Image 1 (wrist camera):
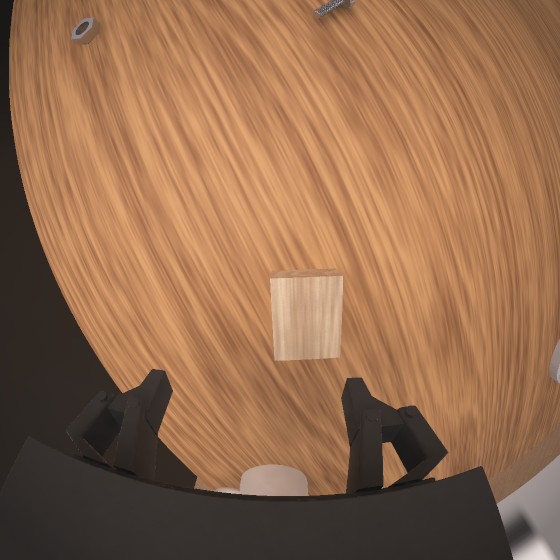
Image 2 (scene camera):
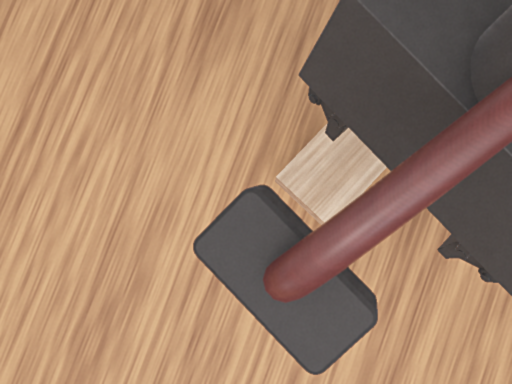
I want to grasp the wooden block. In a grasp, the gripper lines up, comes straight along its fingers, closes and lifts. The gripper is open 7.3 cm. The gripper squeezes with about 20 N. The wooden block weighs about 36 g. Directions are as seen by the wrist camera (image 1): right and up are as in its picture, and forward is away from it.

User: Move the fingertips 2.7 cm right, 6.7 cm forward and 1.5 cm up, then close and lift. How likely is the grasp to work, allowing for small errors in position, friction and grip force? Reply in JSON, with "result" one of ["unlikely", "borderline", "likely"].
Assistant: {"result": "borderline"}

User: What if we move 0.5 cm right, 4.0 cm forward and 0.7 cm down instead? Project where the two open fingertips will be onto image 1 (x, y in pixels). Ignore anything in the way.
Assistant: [204, 368] and [334, 371]

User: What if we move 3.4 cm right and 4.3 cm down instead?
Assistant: [252, 467] and [403, 458]

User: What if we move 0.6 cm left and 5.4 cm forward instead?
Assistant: [193, 349] and [313, 354]
